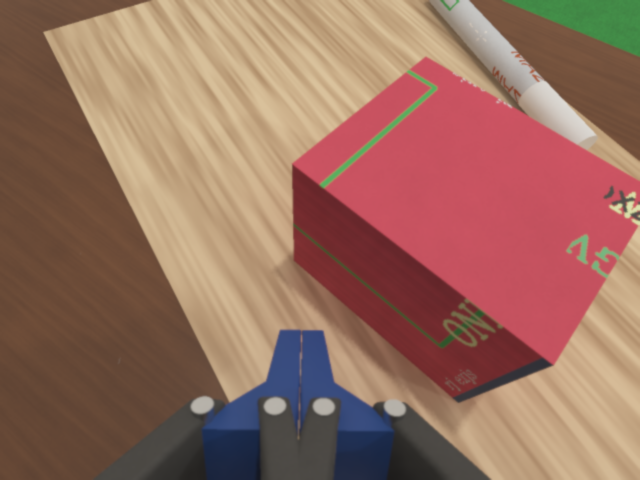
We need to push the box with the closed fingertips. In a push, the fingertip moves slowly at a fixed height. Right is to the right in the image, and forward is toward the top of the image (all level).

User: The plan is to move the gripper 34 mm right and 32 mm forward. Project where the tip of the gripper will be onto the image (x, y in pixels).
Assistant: (405, 262)

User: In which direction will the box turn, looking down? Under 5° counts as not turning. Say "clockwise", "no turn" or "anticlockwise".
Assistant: no turn

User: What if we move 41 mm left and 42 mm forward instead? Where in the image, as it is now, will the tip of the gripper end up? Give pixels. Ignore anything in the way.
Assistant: (180, 231)
